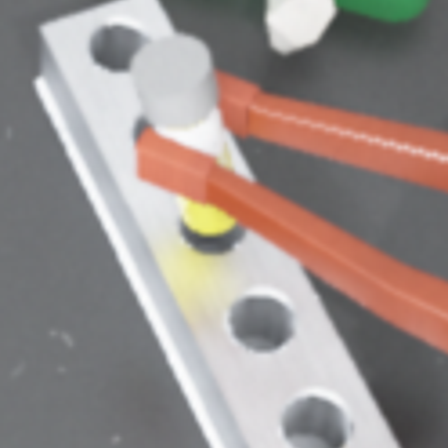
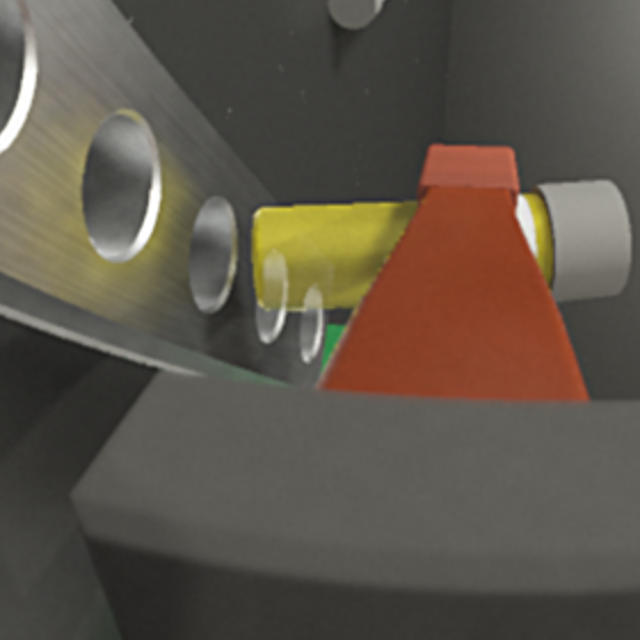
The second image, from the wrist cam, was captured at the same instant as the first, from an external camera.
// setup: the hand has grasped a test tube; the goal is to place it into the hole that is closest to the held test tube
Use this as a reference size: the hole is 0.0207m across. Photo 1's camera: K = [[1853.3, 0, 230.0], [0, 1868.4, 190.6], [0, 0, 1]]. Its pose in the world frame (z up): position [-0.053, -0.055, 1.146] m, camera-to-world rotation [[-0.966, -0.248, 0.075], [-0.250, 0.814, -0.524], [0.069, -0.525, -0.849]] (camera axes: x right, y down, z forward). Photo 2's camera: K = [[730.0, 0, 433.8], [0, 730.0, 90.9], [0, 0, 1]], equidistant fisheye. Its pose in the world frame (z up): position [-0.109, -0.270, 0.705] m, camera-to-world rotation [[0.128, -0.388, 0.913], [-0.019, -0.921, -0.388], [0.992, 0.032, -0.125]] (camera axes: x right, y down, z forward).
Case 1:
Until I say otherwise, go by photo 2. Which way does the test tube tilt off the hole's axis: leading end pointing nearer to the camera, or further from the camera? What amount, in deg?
13 degrees nearer

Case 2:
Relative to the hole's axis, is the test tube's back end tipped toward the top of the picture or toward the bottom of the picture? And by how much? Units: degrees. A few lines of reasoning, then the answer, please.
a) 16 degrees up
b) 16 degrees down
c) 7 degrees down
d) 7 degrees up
Leading end at (258, 259)
50 mm back along its center line: (524, 245)
If it were straight, that would be at (532, 278)
The difference has a component of 34.6 px toward the top of the picture
At about 5.44 px/mm, that's 34.6 / 5.44 = 6.4 mm
Its back end leans asin(6.4 / 50) = 7° that way, so its leading end points toward the bottom of the picture
Final answer: d
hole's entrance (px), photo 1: (211, 224)
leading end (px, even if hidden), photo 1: (213, 209)
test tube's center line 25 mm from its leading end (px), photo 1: (198, 159)
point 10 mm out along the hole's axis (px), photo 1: (213, 207)
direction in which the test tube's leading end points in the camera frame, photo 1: [0.17, 0.60, 0.78]
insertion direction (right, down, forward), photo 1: [-0.07, 0.52, 0.85]
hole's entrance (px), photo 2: (214, 254)
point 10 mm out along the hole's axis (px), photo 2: (263, 259)
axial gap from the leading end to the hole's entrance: 9.1 mm
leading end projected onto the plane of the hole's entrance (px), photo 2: (214, 254)
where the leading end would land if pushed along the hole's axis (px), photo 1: (212, 224)

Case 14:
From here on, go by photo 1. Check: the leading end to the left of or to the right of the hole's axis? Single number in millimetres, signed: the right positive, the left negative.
0.1

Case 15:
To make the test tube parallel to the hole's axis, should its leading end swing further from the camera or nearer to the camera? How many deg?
5 degrees further

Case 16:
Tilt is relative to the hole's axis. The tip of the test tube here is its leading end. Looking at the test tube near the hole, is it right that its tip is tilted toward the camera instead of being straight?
Yes
